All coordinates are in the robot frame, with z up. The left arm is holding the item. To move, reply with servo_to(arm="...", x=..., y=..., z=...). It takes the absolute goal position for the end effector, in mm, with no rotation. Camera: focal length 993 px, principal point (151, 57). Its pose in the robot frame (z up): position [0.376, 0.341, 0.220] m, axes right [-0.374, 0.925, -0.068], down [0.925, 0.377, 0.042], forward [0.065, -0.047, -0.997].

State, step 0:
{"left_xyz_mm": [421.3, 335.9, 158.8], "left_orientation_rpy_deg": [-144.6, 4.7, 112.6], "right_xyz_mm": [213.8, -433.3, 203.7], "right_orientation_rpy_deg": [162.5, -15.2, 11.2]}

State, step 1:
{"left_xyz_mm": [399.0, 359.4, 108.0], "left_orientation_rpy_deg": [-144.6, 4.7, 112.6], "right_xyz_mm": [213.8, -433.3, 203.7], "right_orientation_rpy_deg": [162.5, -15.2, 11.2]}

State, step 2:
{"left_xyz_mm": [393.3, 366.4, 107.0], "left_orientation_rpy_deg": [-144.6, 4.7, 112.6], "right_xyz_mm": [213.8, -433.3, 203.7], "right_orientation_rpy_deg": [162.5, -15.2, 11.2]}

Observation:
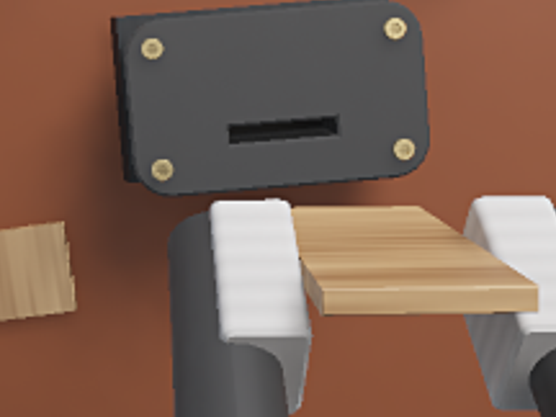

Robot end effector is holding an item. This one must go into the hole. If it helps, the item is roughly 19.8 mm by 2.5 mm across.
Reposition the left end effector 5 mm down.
servo_to(arm="left", x=393.3, y=366.4, z=102.0)
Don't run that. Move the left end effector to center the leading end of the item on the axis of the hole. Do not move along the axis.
servo_to(arm="left", x=388.6, y=365.5, z=106.9)
